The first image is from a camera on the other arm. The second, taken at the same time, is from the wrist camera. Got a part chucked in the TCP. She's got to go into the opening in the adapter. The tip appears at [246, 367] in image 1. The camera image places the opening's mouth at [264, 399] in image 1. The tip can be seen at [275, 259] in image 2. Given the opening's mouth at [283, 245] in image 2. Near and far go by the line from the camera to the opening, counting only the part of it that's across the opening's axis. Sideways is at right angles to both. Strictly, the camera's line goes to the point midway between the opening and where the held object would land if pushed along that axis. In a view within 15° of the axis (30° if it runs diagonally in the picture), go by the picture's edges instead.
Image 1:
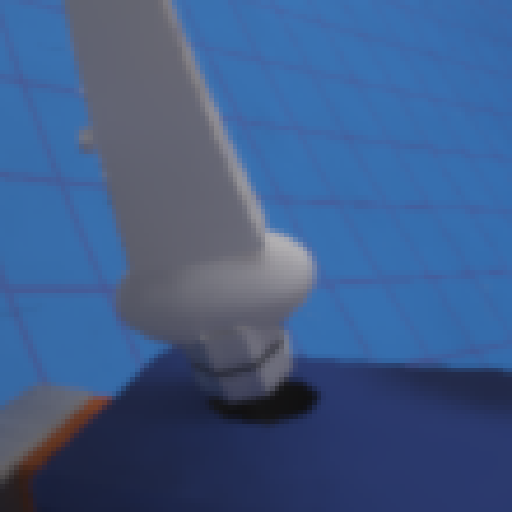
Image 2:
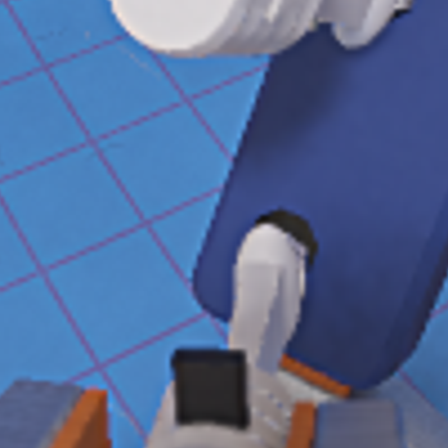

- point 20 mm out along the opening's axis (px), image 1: [246, 204]
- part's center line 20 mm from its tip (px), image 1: [181, 200]
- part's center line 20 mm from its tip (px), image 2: [259, 322]
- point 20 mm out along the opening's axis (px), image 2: [223, 271]
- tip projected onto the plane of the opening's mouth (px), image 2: [285, 254]
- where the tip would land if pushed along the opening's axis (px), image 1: [250, 401]

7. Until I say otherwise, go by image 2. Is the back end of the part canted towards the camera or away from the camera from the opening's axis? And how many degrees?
10° towards

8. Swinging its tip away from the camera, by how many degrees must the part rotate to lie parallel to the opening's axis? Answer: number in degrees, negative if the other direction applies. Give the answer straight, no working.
-10

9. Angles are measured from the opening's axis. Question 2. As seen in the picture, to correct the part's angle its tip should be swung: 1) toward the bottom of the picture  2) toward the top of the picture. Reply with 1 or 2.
1

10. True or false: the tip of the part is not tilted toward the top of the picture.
False

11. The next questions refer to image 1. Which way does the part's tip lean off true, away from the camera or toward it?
Away

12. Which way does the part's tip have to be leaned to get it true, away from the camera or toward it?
Toward
